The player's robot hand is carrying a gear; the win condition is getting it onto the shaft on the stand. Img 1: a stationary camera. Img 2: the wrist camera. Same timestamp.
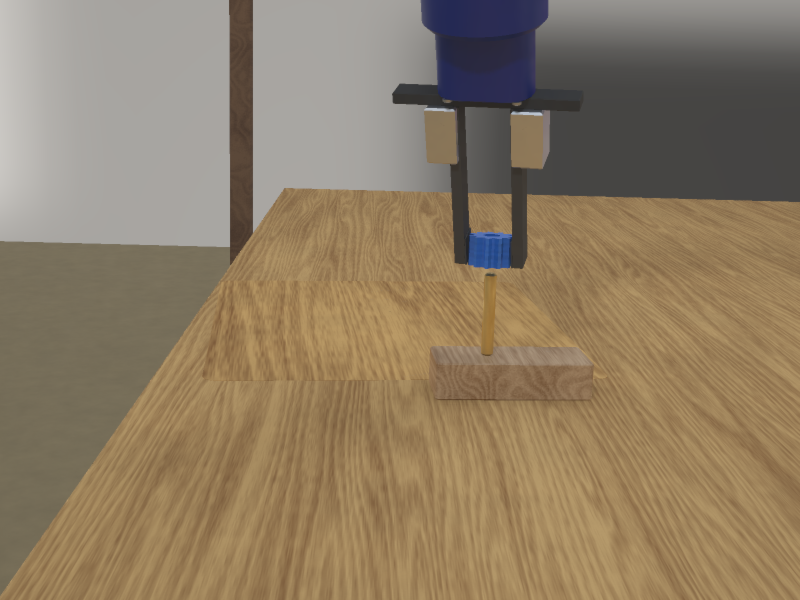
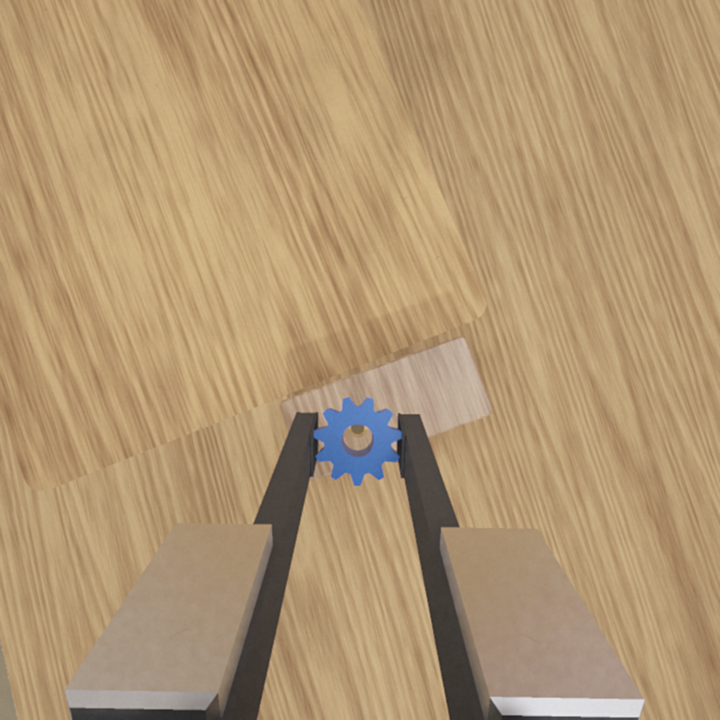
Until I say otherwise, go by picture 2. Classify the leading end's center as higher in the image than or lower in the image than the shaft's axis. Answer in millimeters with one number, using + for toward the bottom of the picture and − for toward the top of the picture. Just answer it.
2.2
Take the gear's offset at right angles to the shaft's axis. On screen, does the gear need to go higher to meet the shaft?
Yes
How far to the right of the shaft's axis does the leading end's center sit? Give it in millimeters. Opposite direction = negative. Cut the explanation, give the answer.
0.0
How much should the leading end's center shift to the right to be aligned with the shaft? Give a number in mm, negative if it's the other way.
0.0
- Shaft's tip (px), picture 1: [490, 272]
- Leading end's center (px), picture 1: [490, 264]
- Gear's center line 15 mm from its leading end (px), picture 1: [491, 237]
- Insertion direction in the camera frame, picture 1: [-0.03, 0.98, 0.22]
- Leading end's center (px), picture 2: [357, 435]
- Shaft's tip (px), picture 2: [357, 427]
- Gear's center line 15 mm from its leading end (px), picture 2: [357, 440]
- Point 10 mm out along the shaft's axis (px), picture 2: [357, 429]
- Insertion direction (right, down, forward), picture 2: [0.00, 0.08, 1.00]
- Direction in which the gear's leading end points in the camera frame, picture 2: [0.00, 0.08, 1.00]
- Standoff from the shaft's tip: 4.8 mm
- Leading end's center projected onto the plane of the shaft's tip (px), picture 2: [357, 434]
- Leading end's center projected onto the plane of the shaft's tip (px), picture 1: [490, 273]
